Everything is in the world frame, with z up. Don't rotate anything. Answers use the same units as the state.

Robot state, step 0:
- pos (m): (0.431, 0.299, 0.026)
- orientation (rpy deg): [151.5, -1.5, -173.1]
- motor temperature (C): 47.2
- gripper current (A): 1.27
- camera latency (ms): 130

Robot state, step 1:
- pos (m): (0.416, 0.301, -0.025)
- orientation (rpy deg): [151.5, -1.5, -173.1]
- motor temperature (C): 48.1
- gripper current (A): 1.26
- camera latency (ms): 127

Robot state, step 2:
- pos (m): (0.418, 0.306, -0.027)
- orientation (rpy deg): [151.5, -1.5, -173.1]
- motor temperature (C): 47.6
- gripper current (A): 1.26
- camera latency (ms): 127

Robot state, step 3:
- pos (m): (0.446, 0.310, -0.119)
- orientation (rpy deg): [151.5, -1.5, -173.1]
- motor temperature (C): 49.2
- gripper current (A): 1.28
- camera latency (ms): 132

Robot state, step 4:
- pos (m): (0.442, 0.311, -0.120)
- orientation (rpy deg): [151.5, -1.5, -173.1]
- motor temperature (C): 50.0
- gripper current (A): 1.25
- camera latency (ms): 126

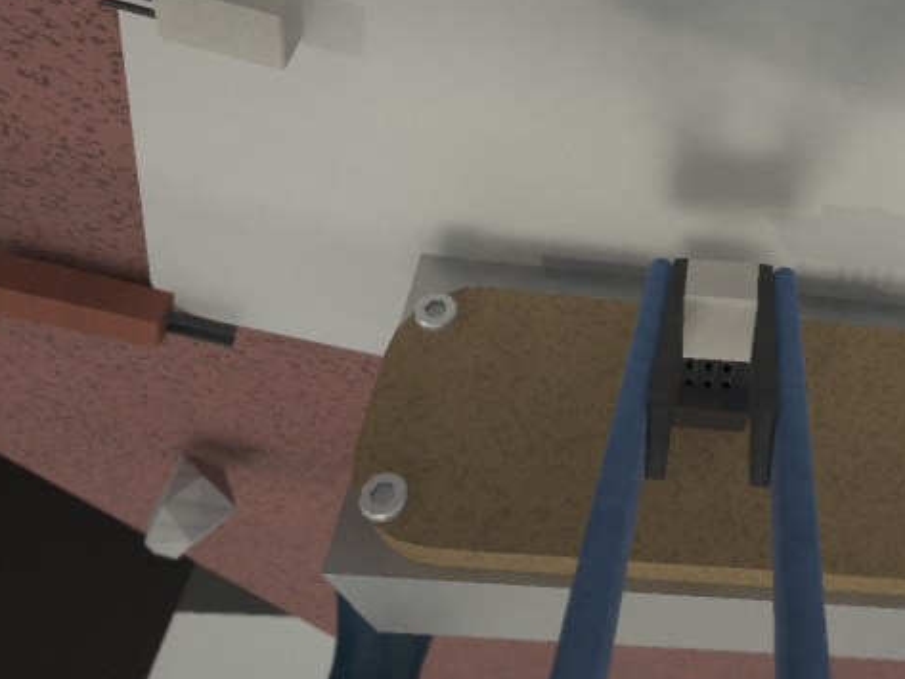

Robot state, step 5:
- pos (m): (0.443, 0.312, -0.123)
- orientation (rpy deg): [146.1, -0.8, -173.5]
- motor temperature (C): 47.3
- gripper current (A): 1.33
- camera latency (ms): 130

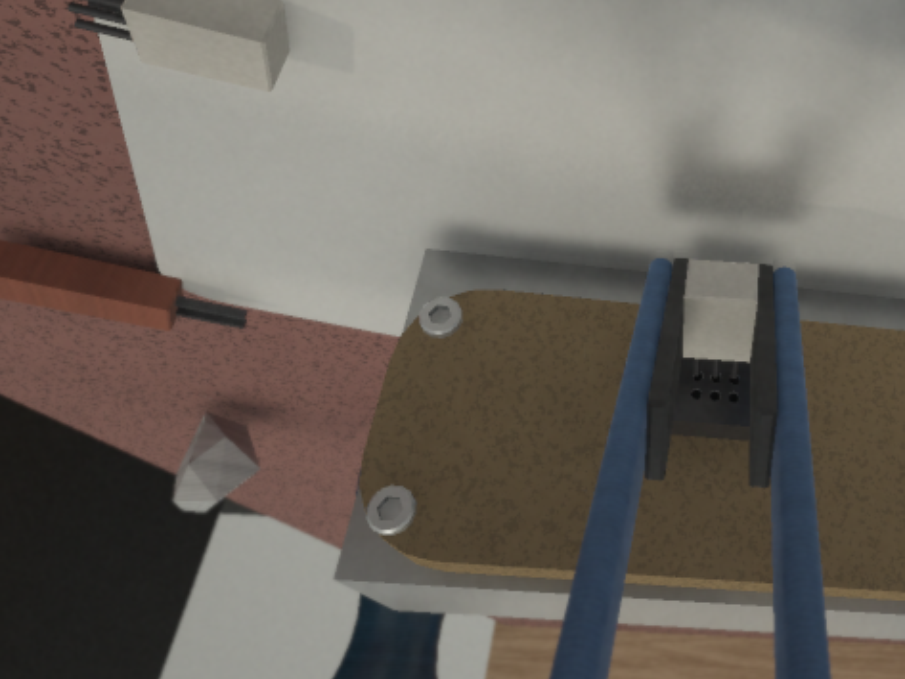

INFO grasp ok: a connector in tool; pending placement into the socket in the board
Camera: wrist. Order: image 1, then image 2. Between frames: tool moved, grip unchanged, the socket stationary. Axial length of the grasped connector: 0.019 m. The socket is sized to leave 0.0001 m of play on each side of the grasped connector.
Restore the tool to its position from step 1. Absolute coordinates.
(0.416, 0.301, -0.025)
